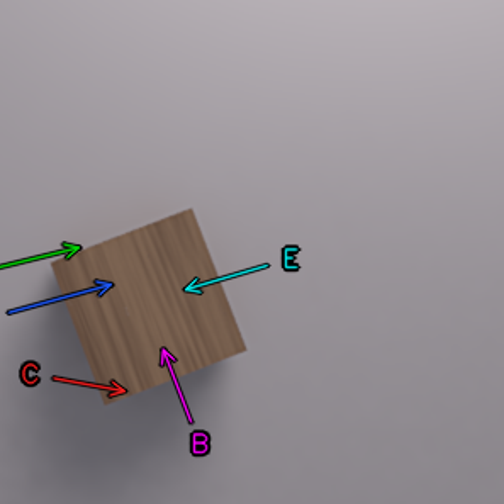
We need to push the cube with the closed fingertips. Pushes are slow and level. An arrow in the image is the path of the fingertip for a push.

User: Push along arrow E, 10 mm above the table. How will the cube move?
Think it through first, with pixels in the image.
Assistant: The push goes from [267, 265] to [185, 289].
In the image, it goes mostly left.
The center of mass is at [146, 302].
The push's line passes through the center of mass.
Pushing left, through the center of mass, slides it with almost no turn.
Answer: It slides along with almost no turn.
